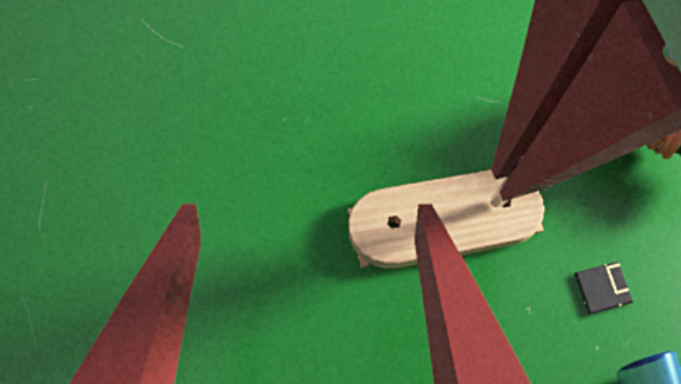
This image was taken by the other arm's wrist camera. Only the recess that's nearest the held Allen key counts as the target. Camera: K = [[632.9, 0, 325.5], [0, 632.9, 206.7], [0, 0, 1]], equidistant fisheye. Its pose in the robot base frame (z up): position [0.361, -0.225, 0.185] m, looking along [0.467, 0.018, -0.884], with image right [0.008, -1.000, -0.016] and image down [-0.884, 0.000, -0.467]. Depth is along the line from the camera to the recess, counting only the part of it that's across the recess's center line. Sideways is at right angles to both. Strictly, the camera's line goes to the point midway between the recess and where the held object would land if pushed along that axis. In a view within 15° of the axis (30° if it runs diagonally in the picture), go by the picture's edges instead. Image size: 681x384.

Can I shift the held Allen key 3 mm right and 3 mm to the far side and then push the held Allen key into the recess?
No. Tilt the held Allen key's top 7° left and 8° to the far side, pivoting on its bottom. Roll it 5° clockwise, as seen from its top. Then make that move, and slide it straight in.

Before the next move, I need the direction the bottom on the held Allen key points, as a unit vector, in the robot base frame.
[0.18, 0.04, -0.98]

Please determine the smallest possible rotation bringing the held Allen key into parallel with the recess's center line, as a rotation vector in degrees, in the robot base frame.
[-2, 10, 0]

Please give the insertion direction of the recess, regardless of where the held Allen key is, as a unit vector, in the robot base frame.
[0.00, 0.00, -1.00]

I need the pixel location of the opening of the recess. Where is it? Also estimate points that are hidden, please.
(505, 201)

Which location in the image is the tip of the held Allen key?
(496, 201)

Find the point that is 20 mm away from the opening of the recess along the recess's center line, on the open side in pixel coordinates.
(517, 175)

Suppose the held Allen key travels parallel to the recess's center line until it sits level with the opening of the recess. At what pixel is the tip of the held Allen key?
(495, 204)

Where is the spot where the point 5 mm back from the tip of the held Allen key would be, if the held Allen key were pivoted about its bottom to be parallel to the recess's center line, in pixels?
(499, 195)
